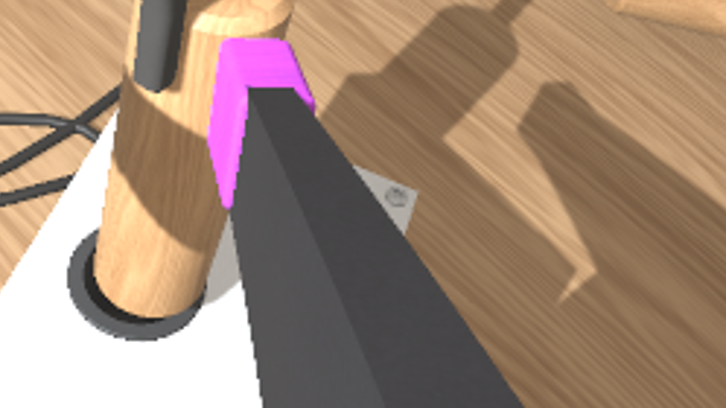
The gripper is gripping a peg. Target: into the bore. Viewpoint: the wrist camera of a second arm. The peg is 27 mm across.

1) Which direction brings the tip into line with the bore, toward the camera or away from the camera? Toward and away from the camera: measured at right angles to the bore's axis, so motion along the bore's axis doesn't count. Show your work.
Tip at (149, 272), bore at (137, 276)
Gap along the axis ≈ 10.6 mm
Pushed straight in, it lands at (144, 294)
Its miss has a component of 16.1 px toward the camera
Scale that way ≈ 3.42 px/mm
Offset = 16.1 / 3.42 = 4.7 mm
=> away

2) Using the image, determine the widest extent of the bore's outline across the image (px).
108 px

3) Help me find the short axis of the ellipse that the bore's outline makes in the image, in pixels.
91 px

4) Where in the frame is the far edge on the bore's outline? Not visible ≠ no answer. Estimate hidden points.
(147, 233)
